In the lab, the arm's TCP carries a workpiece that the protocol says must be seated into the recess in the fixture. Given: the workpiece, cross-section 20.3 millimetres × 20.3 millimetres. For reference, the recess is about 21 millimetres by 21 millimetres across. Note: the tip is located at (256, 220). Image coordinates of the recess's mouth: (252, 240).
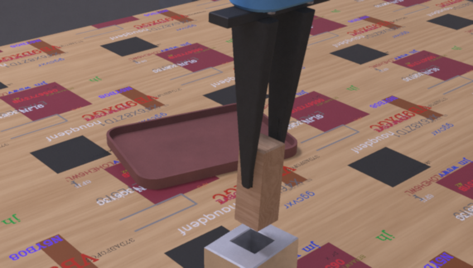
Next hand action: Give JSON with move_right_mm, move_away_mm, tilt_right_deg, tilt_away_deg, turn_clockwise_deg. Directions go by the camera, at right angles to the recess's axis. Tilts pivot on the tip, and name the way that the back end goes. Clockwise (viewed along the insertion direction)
{"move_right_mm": -1.8, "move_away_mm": 0.2, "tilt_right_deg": -2, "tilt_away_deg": -1, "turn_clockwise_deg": -2}
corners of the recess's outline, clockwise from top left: (230, 240), (251, 227), (274, 239), (254, 253)
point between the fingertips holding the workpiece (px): (259, 180)
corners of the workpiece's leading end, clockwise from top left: (236, 220), (254, 210), (275, 221), (257, 231)
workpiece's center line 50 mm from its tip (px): (261, 153)
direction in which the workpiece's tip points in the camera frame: [-0.06, 0.90, 0.44]
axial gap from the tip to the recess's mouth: 15.5 mm
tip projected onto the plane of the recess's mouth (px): (255, 240)
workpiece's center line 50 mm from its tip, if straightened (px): (258, 153)
